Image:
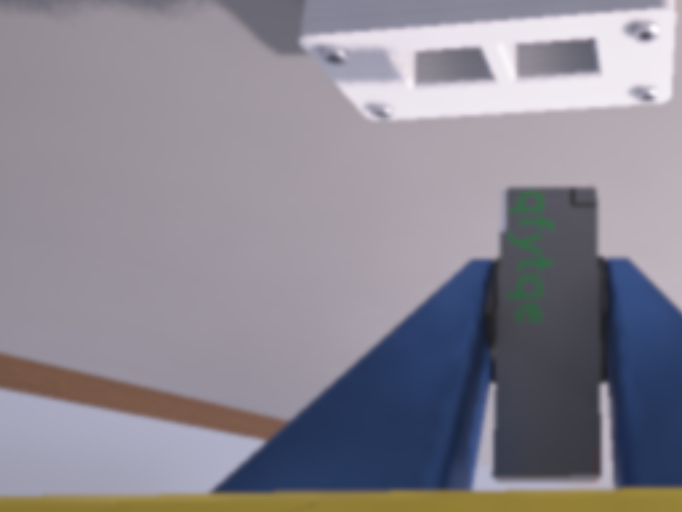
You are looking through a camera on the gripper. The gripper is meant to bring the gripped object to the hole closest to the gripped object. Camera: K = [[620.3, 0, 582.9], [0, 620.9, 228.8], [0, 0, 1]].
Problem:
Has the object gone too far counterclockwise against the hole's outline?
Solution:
No
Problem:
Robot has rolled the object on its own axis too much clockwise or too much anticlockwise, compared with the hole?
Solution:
clockwise
